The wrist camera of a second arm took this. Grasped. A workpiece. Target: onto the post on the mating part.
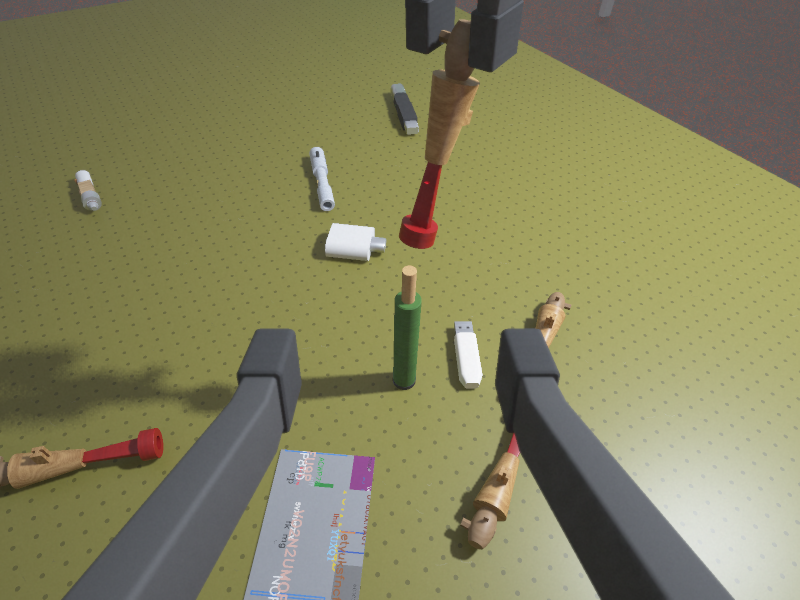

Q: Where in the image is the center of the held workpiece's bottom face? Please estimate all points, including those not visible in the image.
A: (416, 239)
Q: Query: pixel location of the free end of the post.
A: (409, 270)
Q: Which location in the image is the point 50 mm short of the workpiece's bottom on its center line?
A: (442, 133)
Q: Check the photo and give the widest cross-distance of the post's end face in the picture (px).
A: 15 px
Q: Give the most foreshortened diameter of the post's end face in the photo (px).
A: 10 px
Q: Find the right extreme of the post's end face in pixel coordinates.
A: (416, 270)
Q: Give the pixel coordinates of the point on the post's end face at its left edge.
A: (402, 270)
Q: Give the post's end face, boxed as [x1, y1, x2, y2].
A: [402, 265, 416, 275]
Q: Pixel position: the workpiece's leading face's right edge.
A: (433, 242)
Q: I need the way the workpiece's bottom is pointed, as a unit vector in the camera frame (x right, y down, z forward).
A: [-0.19, 0.78, 0.60]
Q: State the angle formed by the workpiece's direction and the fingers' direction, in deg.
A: 17 deg
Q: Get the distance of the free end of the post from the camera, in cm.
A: 25.1 cm
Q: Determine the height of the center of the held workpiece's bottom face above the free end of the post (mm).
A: 21.8 mm
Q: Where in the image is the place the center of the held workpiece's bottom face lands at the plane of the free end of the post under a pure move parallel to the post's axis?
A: (414, 272)
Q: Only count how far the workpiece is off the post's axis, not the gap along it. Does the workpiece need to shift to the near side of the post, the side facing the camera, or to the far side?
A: far
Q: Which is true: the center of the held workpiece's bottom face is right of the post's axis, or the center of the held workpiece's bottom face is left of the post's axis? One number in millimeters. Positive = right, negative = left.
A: 2.4
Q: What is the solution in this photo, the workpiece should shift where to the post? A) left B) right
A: A
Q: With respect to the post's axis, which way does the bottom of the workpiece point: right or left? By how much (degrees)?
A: Left, 9 deg
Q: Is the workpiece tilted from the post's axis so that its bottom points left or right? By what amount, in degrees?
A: Left, 9 deg
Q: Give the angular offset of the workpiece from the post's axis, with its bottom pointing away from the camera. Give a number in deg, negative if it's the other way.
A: -11
